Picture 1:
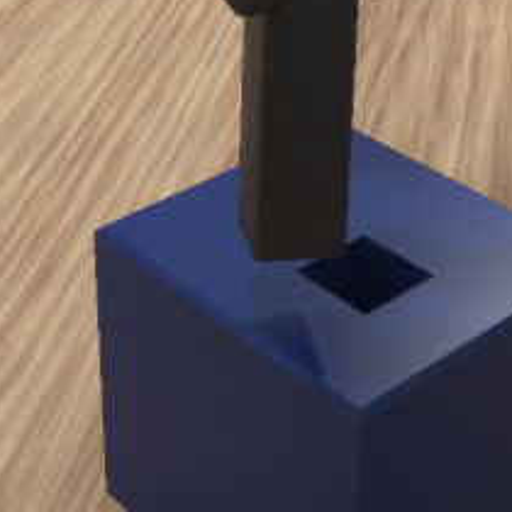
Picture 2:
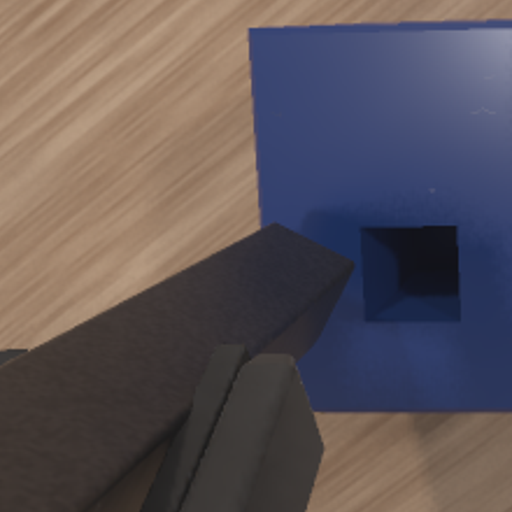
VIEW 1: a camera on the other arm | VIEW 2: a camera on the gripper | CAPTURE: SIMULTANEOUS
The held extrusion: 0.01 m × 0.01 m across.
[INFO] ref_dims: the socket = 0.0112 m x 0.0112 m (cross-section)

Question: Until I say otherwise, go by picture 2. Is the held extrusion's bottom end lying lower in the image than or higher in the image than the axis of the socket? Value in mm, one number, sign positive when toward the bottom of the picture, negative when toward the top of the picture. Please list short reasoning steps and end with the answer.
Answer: Leading end at [292, 283], socket at [410, 274]
Gap along the axis ≈ 8.2 mm
Pushed straight in, it lands at [323, 261]
Its miss has a component of 12.0 px toward the top of the picture
Scale that way ≈ 8.58 px/mm
Offset = 12.0 / 8.58 = 1.4 mm
Final answer: -1.4
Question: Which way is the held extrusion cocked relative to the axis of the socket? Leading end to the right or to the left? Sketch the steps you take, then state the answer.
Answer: Leading end at [292, 283]
30 mm back along its center line: [149, 394]
If it were straight, that would be at [110, 416]
The difference has a component of 38.5 px to the right
At about 13.68 px/mm, that's 38.5 / 13.68 = 2.8 mm
Its back end leans asin(2.8 / 30) = 5° that way, so its leading end points to the left
Final answer: left
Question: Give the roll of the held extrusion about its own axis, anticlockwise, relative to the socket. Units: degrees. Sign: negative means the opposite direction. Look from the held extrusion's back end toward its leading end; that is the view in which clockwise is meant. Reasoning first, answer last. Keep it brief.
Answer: Across its leading end, its midline runs from [249, 262] to [335, 304]
Matched to the socket, that would run from [244, 285] to [341, 281]
So it's rolled about 29° clockwise
Final answer: -29
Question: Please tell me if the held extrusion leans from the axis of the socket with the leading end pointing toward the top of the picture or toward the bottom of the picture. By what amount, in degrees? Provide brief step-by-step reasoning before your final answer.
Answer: Leading end at [292, 283]
30 mm back along its center line: [149, 394]
If it were straight, that would be at [110, 416]
The difference has a component of 22.6 px toward the top of the picture
At about 13.66 px/mm, that's 22.6 / 13.66 = 1.7 mm
Its back end leans asin(1.7 / 30) = 3° that way, so its leading end points toward the bottom of the picture
Final answer: down, 3°
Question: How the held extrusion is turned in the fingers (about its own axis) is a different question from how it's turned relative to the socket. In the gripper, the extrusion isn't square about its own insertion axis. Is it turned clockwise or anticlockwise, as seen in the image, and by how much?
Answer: clockwise, 29°
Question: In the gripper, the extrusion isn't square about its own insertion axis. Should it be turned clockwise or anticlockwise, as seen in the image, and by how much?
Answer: anticlockwise, 29°
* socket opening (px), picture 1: [364, 273]
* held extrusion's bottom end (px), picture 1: [290, 237]
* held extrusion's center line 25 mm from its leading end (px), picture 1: [299, 19]
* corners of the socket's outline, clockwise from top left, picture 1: [295, 270], [364, 234], [434, 276], [365, 315]
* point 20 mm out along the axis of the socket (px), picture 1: [368, 116]
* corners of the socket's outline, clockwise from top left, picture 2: [359, 227], [457, 225], [461, 322], [364, 322]
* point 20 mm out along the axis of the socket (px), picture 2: [345, 341]
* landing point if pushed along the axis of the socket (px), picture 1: [290, 301]
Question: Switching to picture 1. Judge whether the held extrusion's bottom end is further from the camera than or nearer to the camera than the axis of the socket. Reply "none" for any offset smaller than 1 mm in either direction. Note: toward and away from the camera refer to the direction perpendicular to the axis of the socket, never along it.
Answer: nearer
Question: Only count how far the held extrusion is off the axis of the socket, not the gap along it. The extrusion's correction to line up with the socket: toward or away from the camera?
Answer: Away
